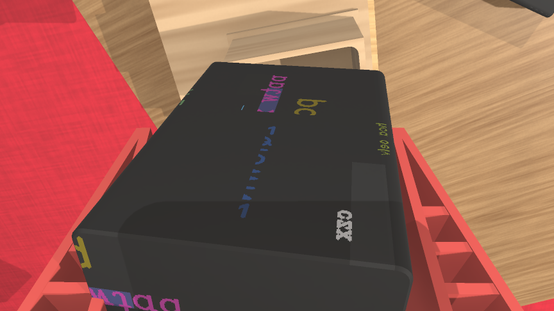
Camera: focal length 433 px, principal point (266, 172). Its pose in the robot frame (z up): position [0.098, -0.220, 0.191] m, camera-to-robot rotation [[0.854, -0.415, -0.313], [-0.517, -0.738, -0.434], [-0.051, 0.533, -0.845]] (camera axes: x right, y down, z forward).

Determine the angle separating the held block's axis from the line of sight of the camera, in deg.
25.0

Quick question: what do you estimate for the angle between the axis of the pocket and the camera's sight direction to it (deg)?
20.9

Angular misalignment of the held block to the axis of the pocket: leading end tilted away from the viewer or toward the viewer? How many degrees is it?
0.9 degrees toward

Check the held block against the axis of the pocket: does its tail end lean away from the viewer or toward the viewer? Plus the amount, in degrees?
0.9 degrees away

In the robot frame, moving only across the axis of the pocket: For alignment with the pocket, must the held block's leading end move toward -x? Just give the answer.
yes

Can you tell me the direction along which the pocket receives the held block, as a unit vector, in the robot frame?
[0.00, 0.00, -1.00]

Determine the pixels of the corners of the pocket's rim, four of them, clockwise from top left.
(229, 68), (357, 44), (363, 103), (243, 122)

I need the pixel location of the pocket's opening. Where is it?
(297, 86)

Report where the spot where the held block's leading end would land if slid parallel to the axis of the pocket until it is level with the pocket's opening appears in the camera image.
(293, 49)

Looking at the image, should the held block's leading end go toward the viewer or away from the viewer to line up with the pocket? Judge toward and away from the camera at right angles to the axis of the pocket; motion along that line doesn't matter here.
away

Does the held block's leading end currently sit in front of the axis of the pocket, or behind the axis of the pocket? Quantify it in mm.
12 mm in front

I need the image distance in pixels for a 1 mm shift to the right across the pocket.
3.1

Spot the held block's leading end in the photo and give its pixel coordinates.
(293, 102)

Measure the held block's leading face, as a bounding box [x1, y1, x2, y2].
[209, 60, 386, 143]

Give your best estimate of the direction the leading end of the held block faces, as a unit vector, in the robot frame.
[0.12, -0.04, -0.99]

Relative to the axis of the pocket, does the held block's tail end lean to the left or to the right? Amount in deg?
7.1 degrees left

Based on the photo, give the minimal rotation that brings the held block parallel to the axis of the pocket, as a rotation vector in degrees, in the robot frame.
[3, 7, 0]

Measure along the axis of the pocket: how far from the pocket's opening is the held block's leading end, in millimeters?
41 mm

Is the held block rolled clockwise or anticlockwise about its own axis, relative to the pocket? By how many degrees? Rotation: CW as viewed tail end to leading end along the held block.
11.1 degrees clockwise

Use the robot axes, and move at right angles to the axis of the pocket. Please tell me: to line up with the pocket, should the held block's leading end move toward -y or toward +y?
-y

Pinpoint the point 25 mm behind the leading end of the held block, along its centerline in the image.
(277, 159)
